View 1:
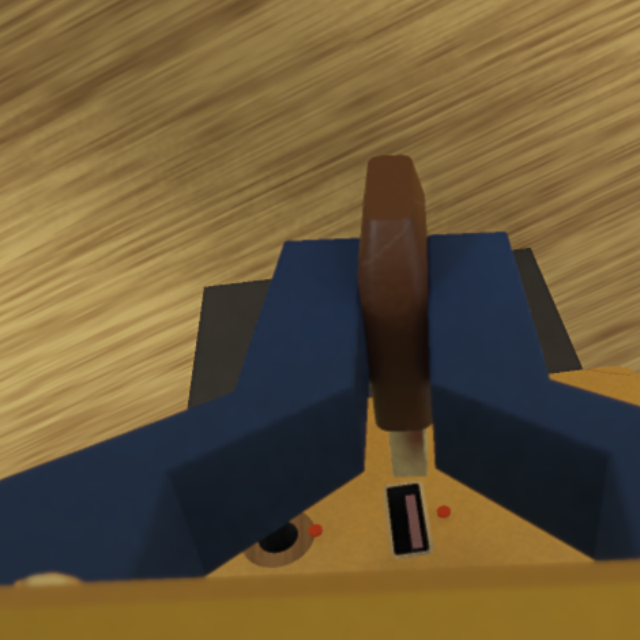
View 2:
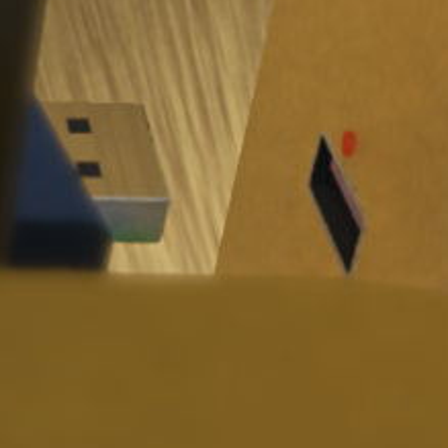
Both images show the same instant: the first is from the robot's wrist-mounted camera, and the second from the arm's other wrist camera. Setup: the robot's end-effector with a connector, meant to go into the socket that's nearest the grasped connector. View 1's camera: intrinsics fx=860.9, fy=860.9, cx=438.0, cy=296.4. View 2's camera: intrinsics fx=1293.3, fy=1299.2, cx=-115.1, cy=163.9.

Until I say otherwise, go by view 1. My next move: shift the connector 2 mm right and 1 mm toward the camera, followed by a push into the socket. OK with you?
No. That move goes the wrong way. Tilt the connector's rear end 4° away from the camera, pivoting on its tip. Turn it 7° counterclockwise, as seen from its rear end. Move the connector 2 mm left and 1 mm toward the camera. Then guide it straight in.
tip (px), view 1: (410, 442)
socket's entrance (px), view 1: (407, 517)
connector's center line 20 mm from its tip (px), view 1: (401, 331)
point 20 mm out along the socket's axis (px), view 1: (396, 416)
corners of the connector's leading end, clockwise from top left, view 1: (394, 410), (426, 408), (428, 477), (393, 478)
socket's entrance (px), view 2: (335, 201)
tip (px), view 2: (151, 171)
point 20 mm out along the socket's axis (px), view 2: (78, 187)
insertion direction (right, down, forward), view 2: [1.00, 0.05, -0.01]
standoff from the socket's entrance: 14 mm
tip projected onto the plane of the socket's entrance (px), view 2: (338, 181)
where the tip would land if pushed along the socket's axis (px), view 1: (417, 513)

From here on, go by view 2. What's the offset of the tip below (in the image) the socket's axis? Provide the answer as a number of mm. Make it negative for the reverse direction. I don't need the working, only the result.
-2

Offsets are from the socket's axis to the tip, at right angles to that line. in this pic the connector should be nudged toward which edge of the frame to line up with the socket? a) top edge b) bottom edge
b

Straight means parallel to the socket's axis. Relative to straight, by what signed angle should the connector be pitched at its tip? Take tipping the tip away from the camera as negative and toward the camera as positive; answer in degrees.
+3°

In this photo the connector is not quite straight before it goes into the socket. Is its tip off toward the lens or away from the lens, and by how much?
Away from the lens, 3°
